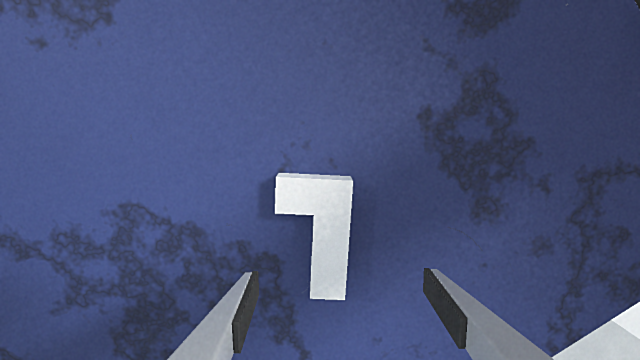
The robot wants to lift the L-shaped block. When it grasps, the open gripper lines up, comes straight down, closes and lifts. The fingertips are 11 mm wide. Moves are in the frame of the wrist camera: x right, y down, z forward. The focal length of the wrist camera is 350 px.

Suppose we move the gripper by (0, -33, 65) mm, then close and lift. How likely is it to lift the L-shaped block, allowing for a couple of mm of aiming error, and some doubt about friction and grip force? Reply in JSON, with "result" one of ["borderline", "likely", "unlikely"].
{"result": "borderline"}

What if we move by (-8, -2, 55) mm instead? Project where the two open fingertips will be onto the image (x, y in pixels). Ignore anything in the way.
(261, 250) and (380, 248)

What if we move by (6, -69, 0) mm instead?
(273, 116) and (437, 114)

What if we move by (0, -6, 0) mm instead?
(258, 269) and (423, 266)

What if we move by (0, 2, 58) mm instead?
(276, 256) and (393, 254)

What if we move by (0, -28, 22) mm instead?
(267, 210) and (409, 208)

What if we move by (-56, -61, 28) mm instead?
(155, 142) and (293, 140)

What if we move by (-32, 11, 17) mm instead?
(195, 295) and (342, 292)
